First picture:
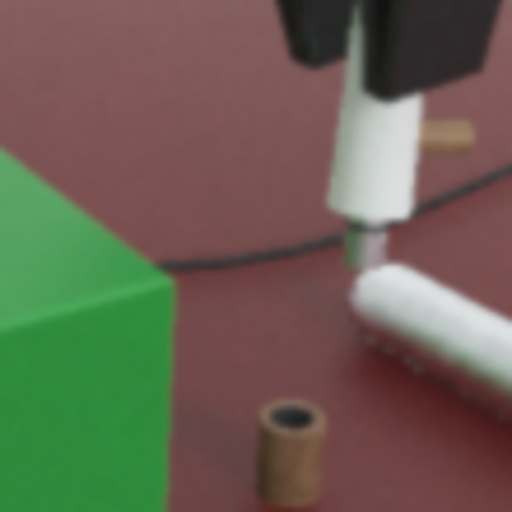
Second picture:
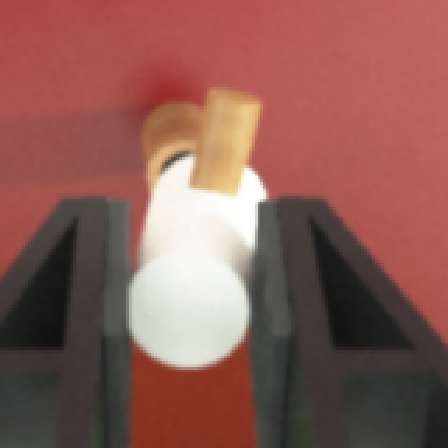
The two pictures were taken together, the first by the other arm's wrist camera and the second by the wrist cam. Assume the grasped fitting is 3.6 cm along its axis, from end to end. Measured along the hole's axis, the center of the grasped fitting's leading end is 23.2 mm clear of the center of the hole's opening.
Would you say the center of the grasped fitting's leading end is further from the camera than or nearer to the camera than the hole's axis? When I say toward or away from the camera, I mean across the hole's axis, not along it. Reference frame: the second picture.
nearer
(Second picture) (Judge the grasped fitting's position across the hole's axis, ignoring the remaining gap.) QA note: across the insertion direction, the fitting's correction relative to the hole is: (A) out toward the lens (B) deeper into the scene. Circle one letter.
B
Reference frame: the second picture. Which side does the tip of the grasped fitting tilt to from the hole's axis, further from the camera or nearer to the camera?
further
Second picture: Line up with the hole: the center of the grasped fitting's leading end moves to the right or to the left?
left
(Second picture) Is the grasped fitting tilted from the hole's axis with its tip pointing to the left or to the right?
right
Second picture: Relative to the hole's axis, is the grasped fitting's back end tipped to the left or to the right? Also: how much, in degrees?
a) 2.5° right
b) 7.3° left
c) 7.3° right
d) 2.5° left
b
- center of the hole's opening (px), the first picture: [292, 417]
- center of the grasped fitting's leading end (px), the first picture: [362, 265]
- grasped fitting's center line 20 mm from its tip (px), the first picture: [379, 125]
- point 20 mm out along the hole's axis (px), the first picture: [303, 298]
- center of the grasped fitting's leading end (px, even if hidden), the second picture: [213, 186]
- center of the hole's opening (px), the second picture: [185, 175]
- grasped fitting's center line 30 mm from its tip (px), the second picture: [192, 283]
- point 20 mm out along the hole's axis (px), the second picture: [200, 249]
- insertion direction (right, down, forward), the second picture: [-0.07, -0.51, 0.86]
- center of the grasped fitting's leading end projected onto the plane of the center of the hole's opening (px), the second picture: [194, 105]
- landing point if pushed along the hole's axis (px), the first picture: [347, 404]
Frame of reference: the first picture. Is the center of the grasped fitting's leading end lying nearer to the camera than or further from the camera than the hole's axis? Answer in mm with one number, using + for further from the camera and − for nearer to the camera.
+5
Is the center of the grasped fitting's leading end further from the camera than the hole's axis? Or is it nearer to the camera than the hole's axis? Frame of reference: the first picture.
further
